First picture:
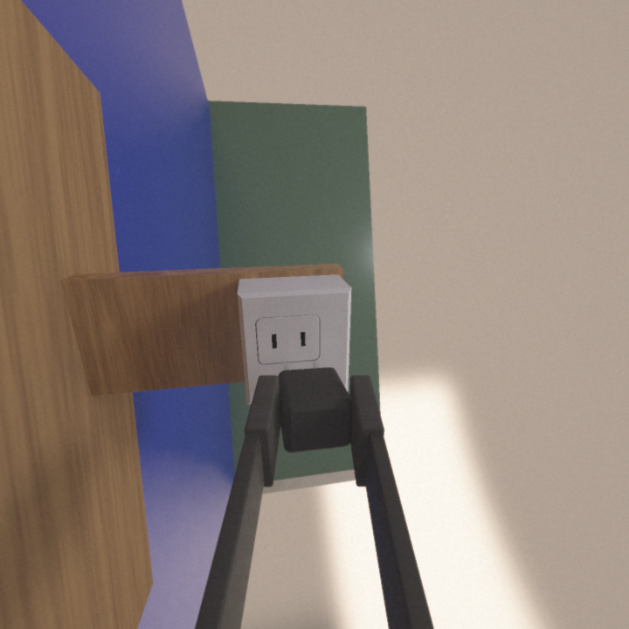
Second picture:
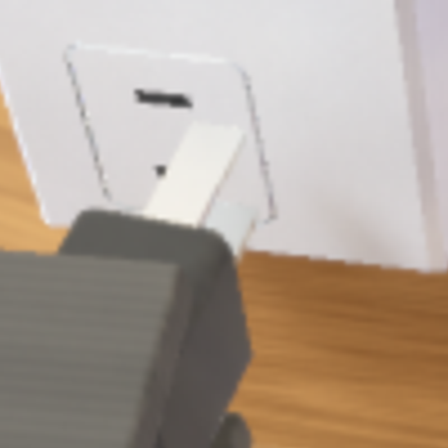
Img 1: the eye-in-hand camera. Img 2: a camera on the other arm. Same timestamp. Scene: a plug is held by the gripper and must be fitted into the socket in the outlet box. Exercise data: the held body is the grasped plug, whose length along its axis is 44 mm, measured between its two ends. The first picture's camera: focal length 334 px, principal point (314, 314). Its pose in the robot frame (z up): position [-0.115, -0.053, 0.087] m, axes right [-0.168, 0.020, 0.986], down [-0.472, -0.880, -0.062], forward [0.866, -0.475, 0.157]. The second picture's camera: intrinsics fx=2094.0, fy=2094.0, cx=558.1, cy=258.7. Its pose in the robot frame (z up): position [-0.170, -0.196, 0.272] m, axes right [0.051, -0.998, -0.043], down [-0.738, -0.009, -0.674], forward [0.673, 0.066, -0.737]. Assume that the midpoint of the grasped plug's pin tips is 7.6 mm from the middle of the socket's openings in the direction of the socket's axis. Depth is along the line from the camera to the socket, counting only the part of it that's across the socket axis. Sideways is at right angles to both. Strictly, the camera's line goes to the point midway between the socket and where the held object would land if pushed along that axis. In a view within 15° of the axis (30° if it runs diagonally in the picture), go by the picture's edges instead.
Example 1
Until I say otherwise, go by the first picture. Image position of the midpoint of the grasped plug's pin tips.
(300, 367)

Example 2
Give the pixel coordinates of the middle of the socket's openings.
(288, 340)

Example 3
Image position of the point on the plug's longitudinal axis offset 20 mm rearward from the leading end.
(307, 391)

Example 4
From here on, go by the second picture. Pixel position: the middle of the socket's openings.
(173, 137)

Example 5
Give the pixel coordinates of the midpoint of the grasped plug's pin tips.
(228, 167)

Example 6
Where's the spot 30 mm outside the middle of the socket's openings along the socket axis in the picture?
(87, 324)

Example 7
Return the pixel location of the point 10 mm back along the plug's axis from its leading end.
(197, 228)

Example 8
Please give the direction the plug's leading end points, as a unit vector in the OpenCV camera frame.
[0.25, -0.71, 0.65]

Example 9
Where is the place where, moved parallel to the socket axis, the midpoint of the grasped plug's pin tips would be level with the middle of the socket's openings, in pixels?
(247, 122)

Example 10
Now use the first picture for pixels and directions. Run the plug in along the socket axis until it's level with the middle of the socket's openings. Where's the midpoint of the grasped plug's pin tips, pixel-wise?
(298, 359)

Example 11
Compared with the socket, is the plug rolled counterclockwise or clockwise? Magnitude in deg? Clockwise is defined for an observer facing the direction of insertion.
2° clockwise

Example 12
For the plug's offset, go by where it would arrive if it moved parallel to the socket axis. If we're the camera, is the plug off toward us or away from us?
away from us

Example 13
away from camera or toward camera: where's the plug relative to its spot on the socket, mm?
away from camera, 11 mm

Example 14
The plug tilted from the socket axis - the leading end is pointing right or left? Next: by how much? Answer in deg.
1° left

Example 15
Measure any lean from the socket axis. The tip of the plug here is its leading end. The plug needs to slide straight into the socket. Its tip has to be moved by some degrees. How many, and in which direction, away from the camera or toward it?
3 degrees, toward the camera.

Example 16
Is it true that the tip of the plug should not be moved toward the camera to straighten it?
No
